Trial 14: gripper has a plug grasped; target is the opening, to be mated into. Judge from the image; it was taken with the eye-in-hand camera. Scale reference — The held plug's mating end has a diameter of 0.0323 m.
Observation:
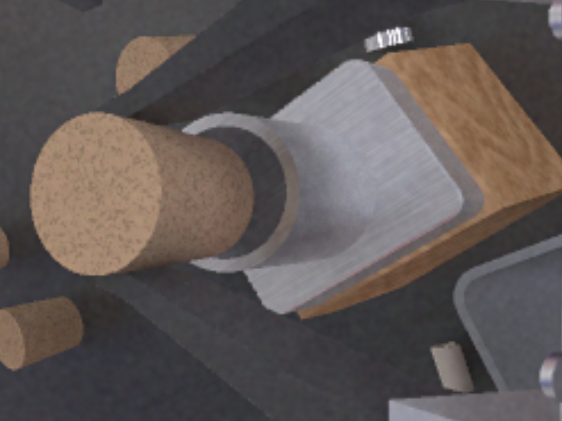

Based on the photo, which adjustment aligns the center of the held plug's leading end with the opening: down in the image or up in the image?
Up
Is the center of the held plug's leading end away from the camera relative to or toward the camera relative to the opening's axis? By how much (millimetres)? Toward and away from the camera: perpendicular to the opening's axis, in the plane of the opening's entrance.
Away, 3 mm
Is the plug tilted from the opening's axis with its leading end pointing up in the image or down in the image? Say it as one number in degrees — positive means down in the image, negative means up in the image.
1
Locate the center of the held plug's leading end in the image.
[197, 198]
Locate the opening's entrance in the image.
[221, 192]
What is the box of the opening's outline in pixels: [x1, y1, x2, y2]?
[163, 125, 286, 258]
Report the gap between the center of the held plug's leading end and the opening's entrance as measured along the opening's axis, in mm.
6 mm
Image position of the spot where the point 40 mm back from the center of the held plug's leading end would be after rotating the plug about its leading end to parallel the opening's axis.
[100, 198]
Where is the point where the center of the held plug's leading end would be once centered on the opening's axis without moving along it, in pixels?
[210, 192]
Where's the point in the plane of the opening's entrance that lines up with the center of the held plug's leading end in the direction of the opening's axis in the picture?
[209, 198]
